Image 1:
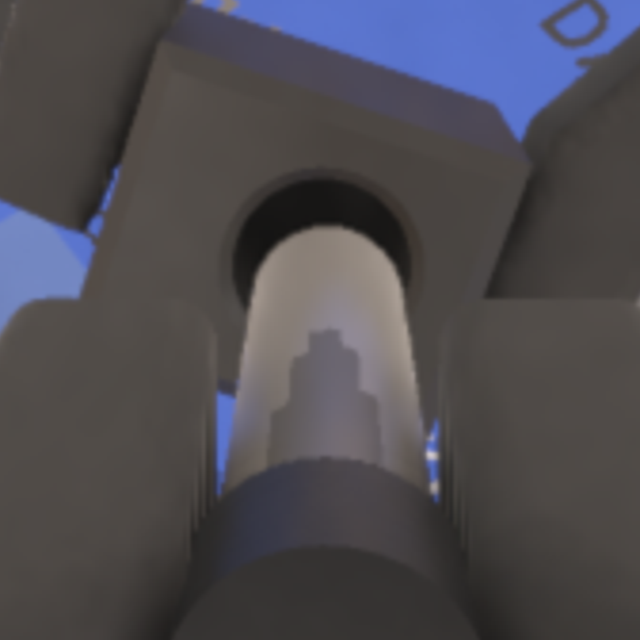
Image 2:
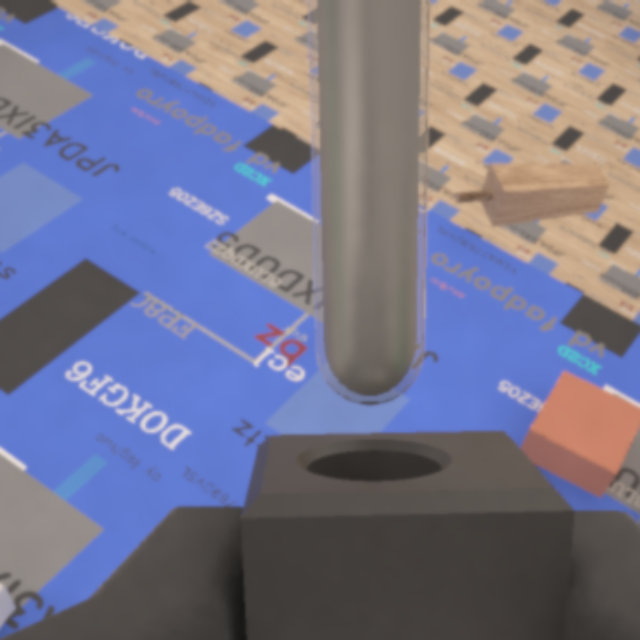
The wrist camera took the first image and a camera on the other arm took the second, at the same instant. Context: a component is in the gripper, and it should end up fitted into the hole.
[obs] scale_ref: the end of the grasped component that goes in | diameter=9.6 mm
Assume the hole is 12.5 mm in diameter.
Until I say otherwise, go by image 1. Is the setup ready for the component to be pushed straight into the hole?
Yes. It's lined up and straight, so guide it straight in.
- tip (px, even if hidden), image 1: x=327, y=285
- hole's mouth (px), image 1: x=321, y=269
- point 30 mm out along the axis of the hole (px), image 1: x=319, y=393
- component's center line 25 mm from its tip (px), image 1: x=326, y=392
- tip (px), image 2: x=370, y=403
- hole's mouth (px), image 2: x=373, y=458
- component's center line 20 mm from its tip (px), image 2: x=369, y=165
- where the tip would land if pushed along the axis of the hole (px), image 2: x=370, y=459
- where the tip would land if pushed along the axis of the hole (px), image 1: x=327, y=268
